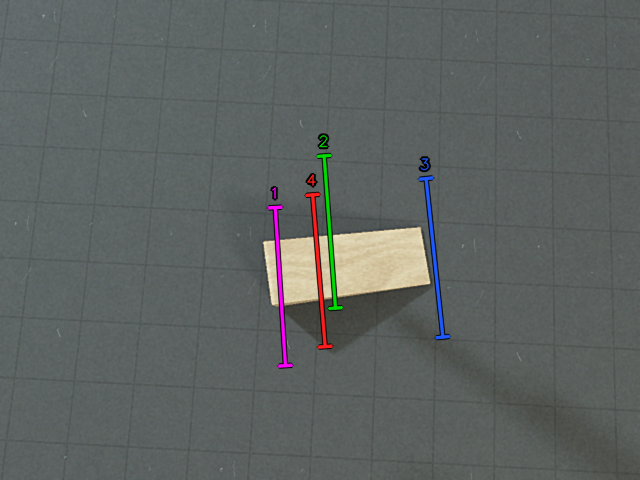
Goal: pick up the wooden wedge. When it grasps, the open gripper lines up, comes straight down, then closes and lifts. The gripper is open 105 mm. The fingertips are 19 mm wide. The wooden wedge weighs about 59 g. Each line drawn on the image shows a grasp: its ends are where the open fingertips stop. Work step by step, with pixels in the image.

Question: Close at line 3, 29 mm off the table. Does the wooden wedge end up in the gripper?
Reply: Open fingertips: (426, 178) and (442, 337)
Way in: clear.
Between the pads: nothing. They close 23 mm short of it.
Answer: No.
